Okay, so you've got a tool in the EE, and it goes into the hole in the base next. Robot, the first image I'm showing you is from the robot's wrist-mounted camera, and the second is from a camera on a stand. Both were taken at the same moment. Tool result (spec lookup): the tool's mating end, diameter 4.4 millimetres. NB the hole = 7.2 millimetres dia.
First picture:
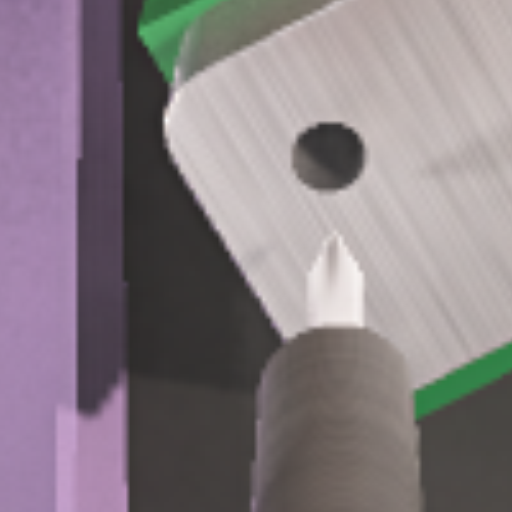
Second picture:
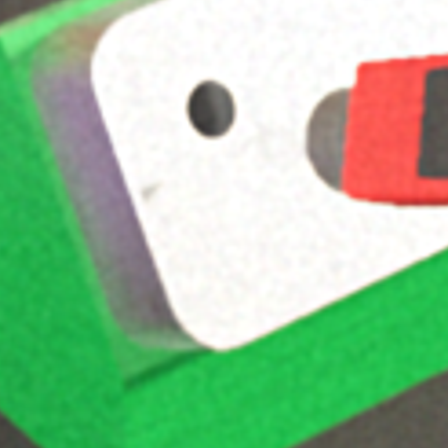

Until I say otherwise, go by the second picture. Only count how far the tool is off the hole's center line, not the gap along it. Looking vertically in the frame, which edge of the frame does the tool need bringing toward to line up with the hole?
The top edge
